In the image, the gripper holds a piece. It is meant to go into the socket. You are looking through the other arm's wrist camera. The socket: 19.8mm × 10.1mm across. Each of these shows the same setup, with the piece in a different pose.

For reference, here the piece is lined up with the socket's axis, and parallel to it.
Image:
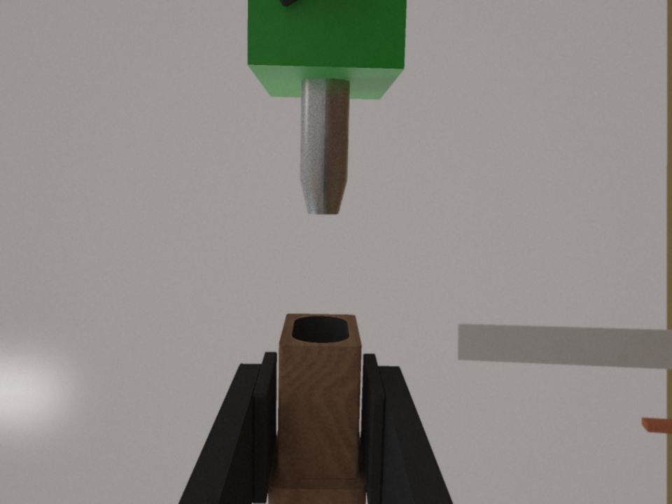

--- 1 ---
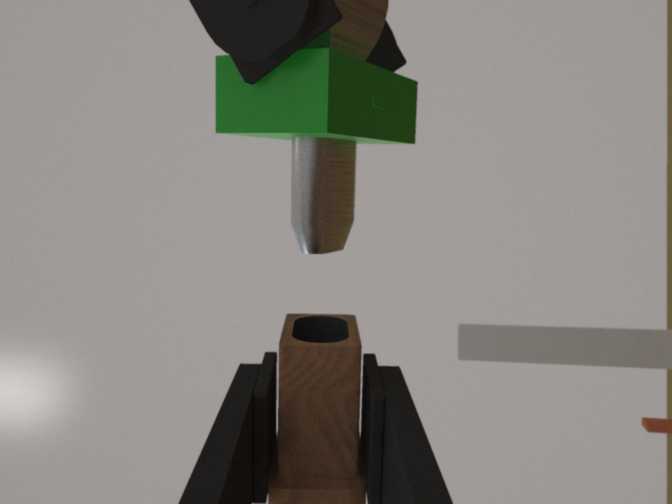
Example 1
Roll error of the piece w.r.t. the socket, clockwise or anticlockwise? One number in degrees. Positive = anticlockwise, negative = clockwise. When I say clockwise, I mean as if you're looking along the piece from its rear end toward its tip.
-28

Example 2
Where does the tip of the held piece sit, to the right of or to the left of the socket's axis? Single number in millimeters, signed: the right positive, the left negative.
0

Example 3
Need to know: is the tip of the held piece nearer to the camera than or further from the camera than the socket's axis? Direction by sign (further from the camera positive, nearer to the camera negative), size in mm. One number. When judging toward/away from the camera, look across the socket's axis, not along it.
+13

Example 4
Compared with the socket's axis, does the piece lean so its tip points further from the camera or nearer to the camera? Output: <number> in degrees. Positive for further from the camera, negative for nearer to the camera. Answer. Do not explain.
0
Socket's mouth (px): (320, 328)
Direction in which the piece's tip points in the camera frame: [-0.03, 0.99, 0.14]

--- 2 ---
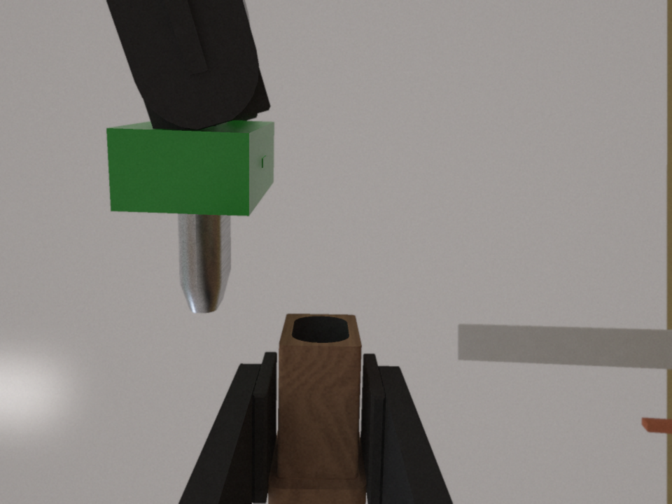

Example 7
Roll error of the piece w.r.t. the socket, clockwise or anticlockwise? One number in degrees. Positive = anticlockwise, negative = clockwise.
-1

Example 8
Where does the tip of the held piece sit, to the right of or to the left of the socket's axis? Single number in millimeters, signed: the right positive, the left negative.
-22

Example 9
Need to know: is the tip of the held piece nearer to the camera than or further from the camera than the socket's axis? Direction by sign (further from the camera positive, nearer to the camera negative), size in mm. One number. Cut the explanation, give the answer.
+14

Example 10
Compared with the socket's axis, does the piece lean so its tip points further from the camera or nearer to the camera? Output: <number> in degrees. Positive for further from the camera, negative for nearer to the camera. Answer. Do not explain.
+7
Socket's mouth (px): (320, 328)
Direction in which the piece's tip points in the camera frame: [-0.04, 0.97, 0.25]

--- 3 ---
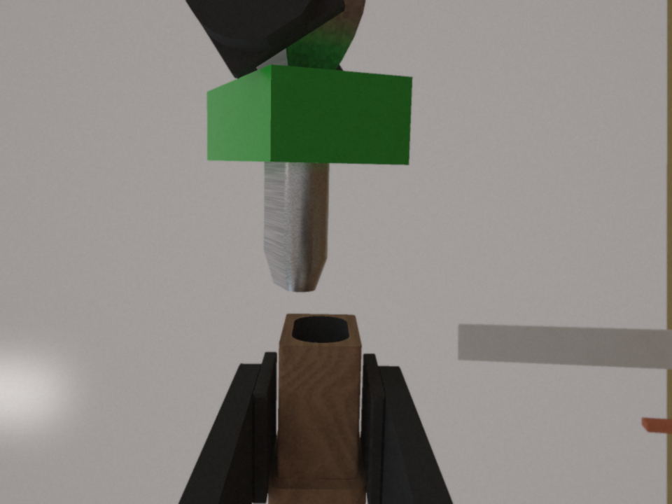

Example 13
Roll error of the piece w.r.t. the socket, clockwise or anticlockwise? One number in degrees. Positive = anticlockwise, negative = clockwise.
+23

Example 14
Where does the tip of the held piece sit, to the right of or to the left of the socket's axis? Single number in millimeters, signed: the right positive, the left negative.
-5

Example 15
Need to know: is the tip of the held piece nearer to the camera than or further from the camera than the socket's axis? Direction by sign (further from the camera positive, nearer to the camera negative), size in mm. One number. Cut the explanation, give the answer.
0

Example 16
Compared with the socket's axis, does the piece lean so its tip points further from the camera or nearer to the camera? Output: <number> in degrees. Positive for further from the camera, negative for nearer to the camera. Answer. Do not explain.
+1
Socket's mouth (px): (320, 328)
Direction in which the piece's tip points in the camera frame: [-0.02, 0.99, 0.14]

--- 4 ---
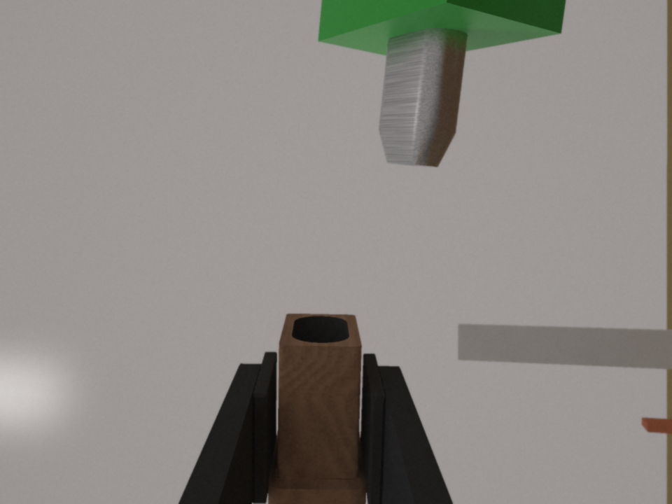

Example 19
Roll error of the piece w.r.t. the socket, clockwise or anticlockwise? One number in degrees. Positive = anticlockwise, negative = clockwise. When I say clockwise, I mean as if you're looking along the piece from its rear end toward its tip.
+27

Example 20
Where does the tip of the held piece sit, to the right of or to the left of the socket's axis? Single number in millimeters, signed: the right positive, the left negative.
+16

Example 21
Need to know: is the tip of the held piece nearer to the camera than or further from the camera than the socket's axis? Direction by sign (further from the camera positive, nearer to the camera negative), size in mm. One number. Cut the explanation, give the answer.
+2

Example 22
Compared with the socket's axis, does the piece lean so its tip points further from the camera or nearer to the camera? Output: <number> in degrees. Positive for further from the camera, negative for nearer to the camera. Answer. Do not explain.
-1
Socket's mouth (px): (320, 328)
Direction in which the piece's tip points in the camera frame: [-0.10, 0.99, 0.13]

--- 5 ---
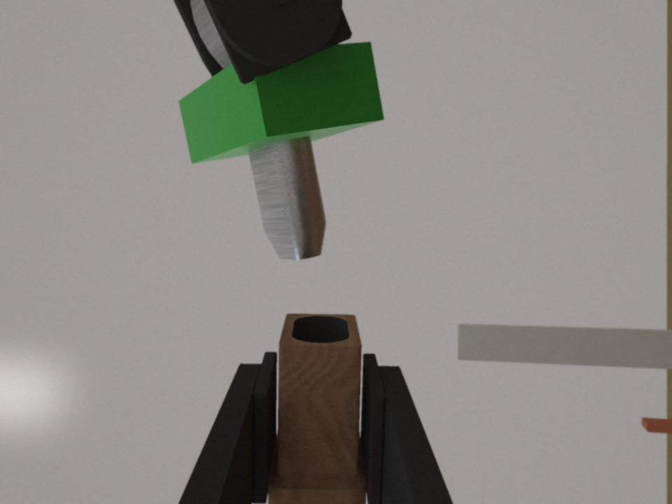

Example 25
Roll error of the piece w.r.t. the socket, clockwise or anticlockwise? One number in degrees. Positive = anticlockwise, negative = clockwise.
+29

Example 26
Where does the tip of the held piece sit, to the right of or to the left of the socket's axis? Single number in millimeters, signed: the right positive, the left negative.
-4

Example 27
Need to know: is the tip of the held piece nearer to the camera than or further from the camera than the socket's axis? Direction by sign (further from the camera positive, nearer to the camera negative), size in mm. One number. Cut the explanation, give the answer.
+10

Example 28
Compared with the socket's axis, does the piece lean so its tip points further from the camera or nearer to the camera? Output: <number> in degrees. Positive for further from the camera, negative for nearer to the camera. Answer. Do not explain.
-1
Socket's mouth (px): (320, 328)
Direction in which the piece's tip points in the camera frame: [0.18, 0.98, 0.12]

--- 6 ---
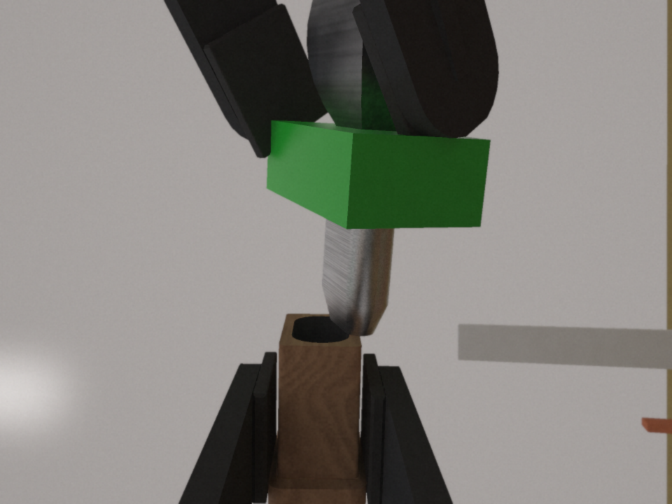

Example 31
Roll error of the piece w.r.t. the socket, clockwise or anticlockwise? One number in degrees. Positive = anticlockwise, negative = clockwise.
+21

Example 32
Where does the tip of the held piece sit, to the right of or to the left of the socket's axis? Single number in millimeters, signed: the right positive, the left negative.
+6

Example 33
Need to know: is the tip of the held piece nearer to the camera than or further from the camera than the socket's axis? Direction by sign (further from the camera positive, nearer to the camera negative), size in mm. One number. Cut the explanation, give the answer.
0

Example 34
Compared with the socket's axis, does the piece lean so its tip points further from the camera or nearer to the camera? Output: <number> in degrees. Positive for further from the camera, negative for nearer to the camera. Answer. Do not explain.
+6
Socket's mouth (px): (320, 328)
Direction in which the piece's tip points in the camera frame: [-0.06, 0.97, 0.23]

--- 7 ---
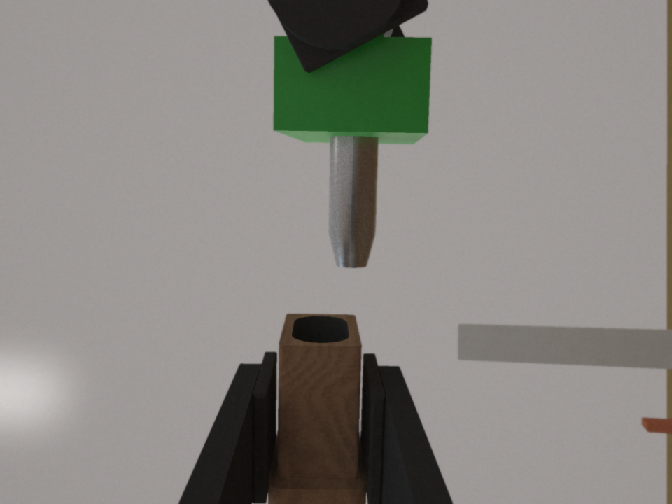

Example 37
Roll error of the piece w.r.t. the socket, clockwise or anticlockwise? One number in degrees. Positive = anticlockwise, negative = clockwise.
-5

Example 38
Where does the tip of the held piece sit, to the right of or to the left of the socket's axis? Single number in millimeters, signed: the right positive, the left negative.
+5

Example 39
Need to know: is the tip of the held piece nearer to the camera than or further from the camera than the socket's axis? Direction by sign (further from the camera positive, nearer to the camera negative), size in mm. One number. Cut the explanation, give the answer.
0

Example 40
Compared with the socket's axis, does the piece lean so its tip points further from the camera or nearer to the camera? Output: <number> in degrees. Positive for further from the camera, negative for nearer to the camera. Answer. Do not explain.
0
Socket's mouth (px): (320, 328)
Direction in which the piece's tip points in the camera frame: [-0.02, 0.99, 0.13]
